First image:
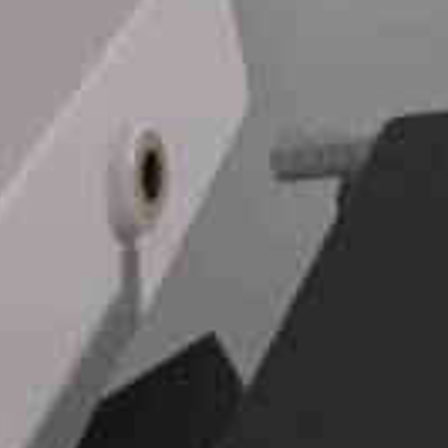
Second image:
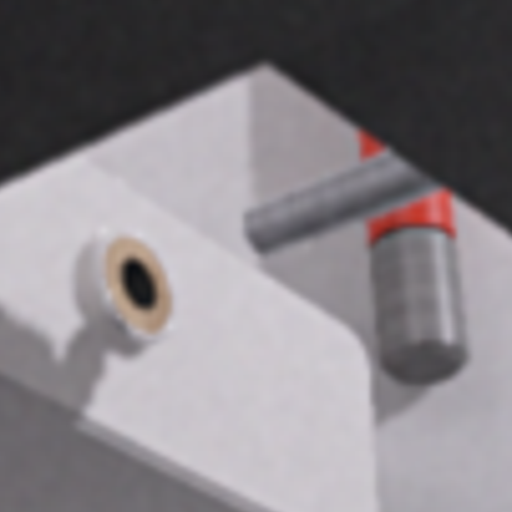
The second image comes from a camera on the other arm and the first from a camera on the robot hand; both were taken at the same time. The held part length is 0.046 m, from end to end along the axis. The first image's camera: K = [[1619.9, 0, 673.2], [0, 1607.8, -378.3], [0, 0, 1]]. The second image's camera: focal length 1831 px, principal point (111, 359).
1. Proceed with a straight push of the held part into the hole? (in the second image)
Yes. It's lined up and straight, so slide it straight in.
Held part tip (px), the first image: (273, 159)
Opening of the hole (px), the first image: (150, 175)
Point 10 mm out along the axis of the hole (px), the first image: (262, 161)
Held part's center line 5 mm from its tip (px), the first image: (330, 154)
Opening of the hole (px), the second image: (138, 284)
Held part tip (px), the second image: (253, 235)
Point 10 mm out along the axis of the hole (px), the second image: (242, 240)
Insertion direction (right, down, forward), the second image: [-0.75, 0.30, 0.59]
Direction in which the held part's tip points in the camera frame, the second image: [-0.75, 0.27, 0.61]
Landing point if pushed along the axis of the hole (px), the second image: (138, 283)
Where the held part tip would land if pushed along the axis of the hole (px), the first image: (150, 175)
